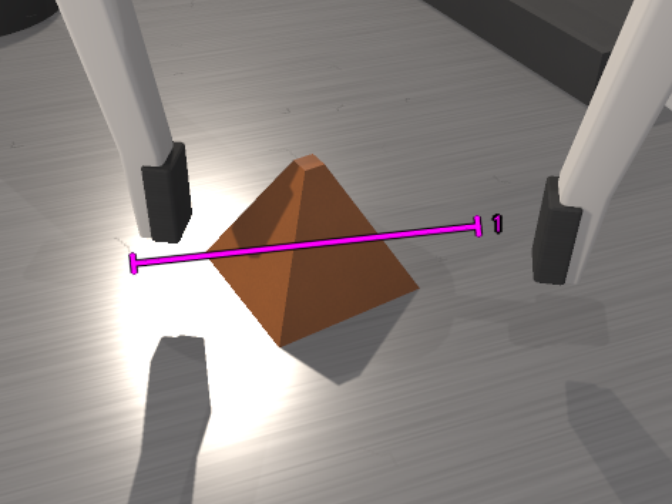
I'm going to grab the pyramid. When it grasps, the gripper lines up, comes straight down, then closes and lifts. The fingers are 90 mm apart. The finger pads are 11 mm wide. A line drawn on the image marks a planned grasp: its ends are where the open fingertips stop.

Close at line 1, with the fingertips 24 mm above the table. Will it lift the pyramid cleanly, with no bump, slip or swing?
No.
